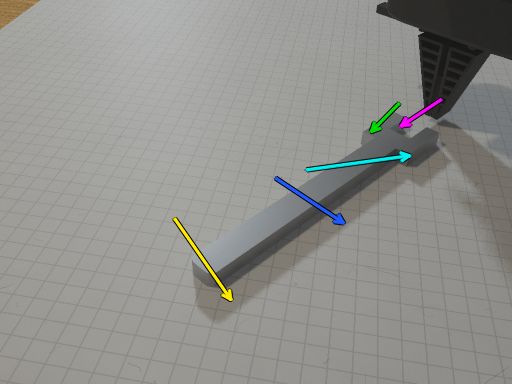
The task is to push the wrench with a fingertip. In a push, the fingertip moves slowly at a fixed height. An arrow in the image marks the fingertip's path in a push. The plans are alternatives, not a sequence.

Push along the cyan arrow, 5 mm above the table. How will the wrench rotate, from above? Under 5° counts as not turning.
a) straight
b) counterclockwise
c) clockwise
c

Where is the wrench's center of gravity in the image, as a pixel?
(335, 181)

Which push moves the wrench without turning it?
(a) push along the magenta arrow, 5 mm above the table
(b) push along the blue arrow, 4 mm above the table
(a)
